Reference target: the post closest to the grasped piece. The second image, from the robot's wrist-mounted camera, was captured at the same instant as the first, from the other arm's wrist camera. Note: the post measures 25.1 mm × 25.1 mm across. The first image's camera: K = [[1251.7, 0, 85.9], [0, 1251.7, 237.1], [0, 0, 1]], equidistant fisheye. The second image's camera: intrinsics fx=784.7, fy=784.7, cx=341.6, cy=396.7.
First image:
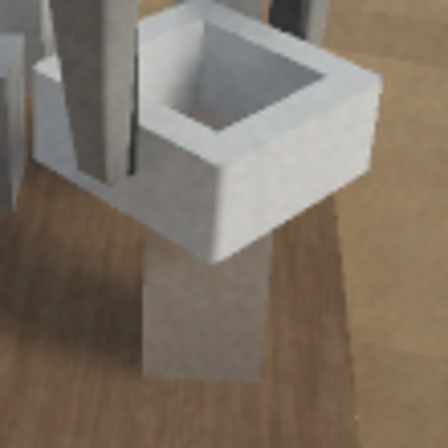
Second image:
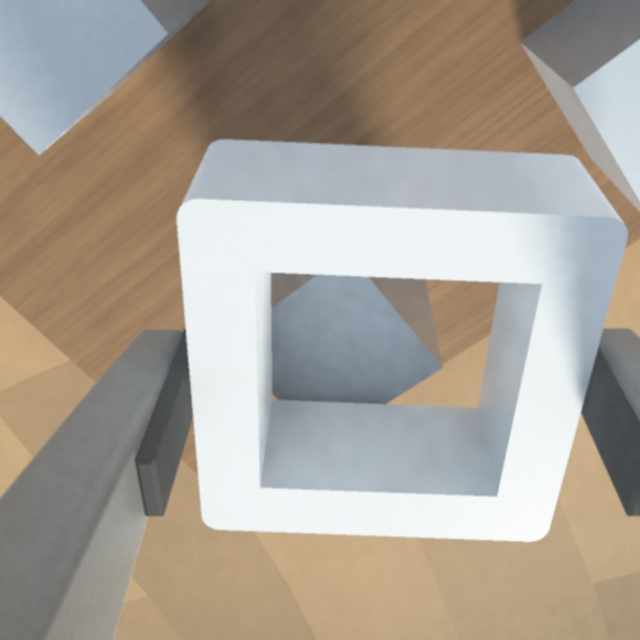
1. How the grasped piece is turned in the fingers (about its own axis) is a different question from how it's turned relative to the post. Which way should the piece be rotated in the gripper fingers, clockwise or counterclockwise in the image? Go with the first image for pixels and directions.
Counterclockwise

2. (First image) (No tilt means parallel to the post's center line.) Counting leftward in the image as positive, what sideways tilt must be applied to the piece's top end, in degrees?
2°

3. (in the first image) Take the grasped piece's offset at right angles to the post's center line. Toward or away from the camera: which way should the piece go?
Toward the camera

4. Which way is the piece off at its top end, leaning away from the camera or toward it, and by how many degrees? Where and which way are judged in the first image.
Toward the camera, 2°

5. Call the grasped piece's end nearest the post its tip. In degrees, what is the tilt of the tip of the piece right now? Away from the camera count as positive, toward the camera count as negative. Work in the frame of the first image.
+2°

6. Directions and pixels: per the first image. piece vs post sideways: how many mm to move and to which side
1.8 mm, right

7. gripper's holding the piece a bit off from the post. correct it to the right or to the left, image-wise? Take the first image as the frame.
to the right
